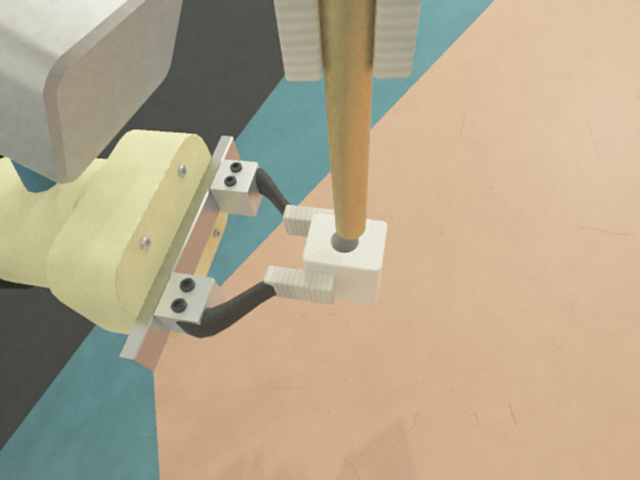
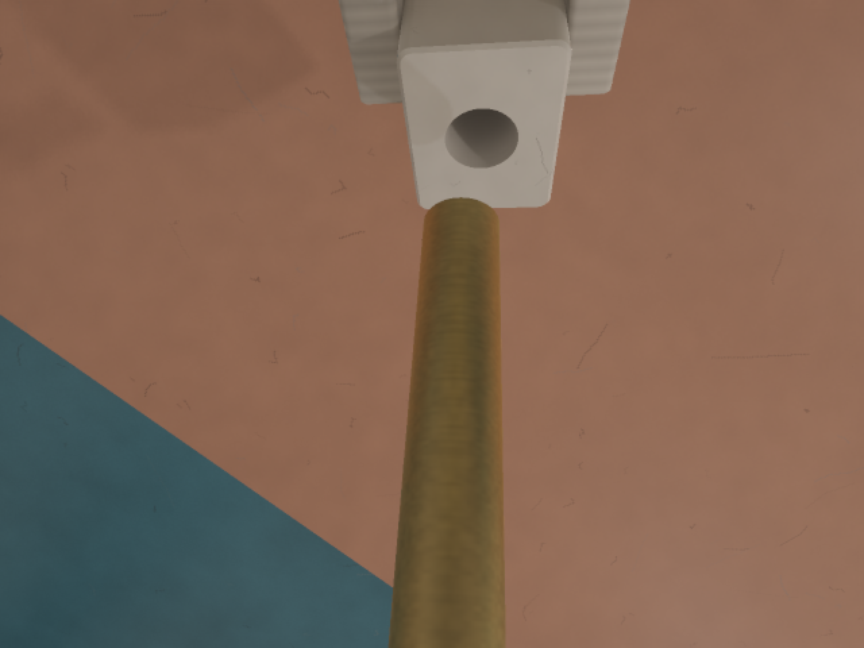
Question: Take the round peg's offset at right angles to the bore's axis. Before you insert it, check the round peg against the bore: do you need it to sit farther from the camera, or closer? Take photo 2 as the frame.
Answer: Closer

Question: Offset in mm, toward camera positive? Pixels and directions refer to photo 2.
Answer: -2.6 mm

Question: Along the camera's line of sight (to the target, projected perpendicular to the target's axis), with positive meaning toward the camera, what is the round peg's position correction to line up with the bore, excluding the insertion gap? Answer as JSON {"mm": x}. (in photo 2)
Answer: {"mm": 2.6}

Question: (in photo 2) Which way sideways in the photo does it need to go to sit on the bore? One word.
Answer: right

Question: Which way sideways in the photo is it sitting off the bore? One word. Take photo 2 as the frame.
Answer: left
